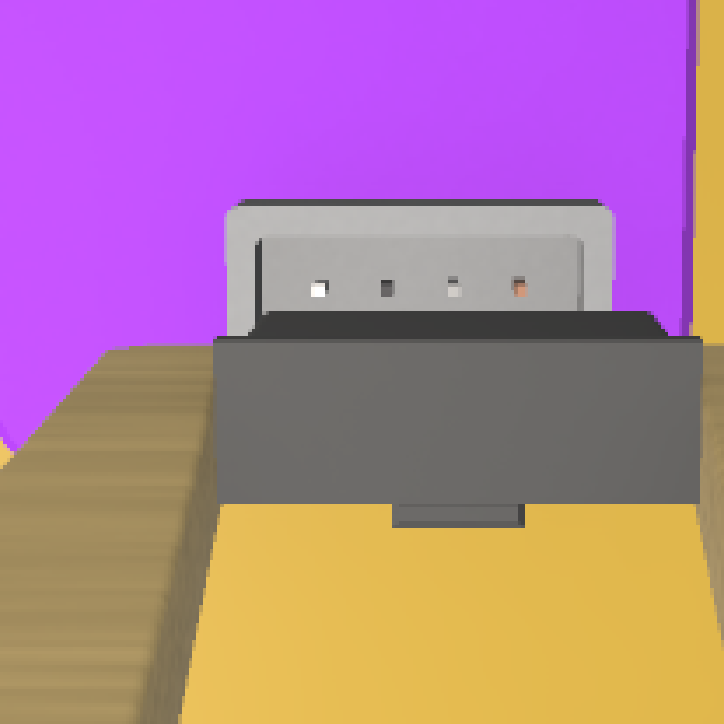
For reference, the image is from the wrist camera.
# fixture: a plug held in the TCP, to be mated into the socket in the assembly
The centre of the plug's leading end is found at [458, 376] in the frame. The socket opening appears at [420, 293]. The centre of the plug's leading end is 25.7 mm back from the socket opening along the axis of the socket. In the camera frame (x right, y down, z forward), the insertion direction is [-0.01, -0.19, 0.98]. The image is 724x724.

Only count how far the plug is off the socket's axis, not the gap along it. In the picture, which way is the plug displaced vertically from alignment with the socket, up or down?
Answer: Down

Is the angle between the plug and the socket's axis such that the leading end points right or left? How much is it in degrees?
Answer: 1° right

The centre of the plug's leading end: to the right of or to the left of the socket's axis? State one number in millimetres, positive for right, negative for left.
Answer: 2.0

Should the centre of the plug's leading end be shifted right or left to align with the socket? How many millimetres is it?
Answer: 2.0 mm left

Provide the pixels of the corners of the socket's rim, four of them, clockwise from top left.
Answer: [254, 235], [584, 235], [583, 351], [256, 352]

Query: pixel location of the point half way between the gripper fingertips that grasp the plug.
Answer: [458, 390]

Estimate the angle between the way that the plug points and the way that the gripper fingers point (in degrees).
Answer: 18

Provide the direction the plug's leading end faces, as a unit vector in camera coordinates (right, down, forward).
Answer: [0.00, -0.19, 0.98]

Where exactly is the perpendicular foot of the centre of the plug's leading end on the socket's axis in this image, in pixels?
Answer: [418, 349]

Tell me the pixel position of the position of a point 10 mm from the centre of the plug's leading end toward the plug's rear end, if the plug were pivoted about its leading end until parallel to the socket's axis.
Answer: [461, 408]

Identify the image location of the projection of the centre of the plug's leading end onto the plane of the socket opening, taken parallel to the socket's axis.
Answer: [452, 315]
